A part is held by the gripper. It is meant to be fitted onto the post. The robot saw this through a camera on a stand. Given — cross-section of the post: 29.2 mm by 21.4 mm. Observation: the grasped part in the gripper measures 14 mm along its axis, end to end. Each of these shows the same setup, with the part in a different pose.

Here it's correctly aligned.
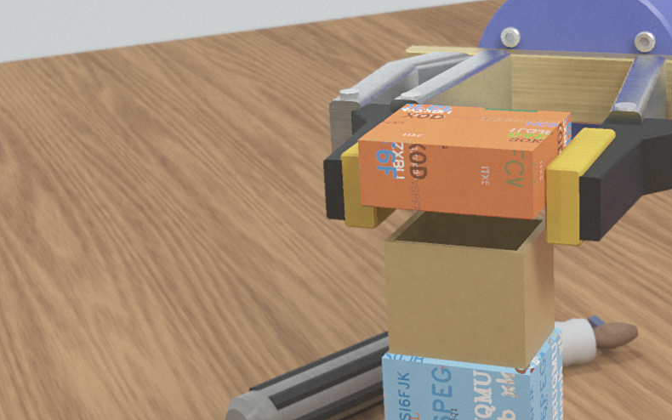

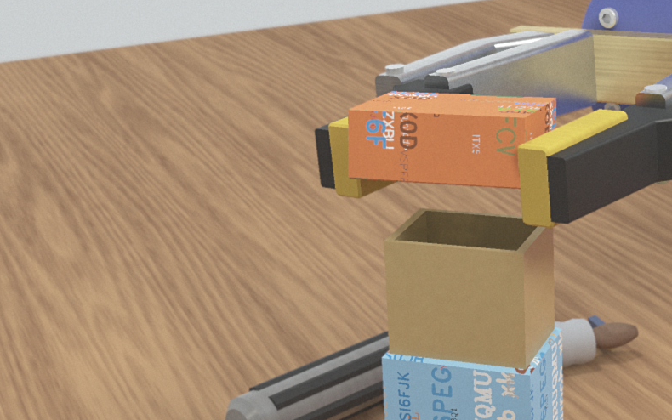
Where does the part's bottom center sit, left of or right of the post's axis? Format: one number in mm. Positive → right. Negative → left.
-2.7
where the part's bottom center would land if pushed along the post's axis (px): [456, 228]
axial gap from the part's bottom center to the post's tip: 12.1 mm

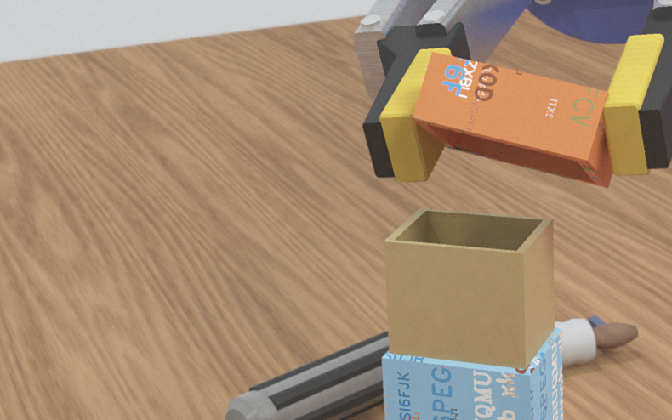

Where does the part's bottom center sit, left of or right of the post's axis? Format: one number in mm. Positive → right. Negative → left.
9.0
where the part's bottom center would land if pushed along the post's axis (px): [513, 232]
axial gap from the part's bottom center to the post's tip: 16.4 mm

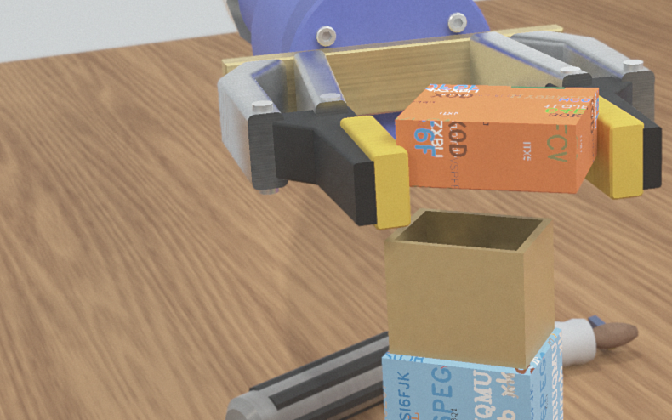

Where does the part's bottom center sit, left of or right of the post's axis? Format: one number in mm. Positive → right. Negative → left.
6.7
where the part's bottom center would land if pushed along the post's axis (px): [502, 224]
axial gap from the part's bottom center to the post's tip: 11.9 mm

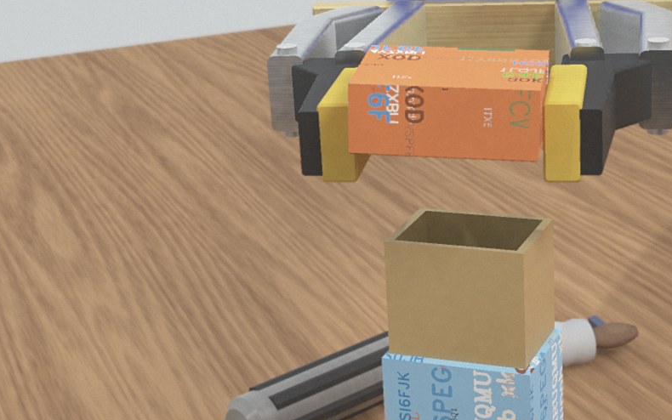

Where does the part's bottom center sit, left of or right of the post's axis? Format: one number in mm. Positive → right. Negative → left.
-3.0
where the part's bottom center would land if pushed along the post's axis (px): [454, 244]
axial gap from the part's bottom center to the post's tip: 22.6 mm

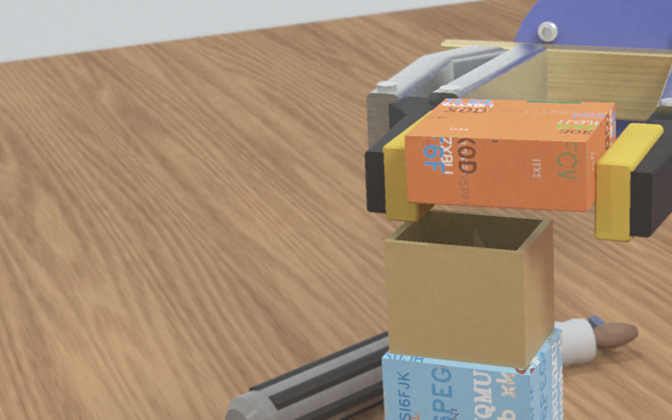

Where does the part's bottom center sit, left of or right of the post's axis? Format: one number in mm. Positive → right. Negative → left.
9.2
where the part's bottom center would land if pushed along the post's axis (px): [515, 233]
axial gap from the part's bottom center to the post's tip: 10.1 mm

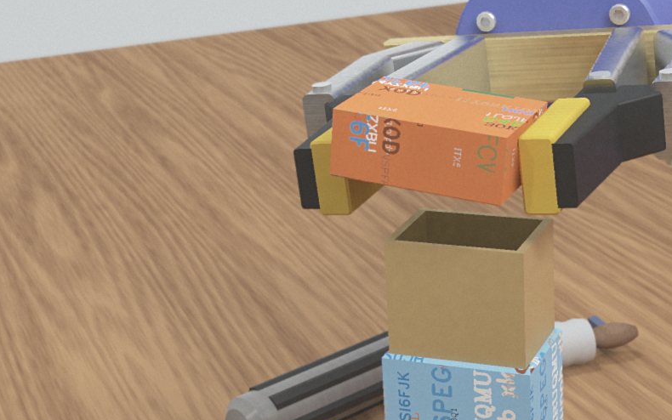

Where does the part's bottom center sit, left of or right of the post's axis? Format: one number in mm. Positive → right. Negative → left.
-6.1
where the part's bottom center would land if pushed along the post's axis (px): [439, 230]
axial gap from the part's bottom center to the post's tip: 12.8 mm

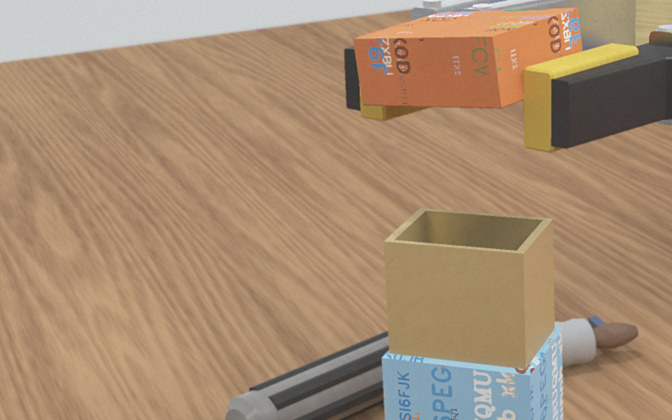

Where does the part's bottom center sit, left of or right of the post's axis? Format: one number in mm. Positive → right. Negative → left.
1.6
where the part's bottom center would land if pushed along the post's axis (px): [477, 221]
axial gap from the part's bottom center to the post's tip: 27.8 mm
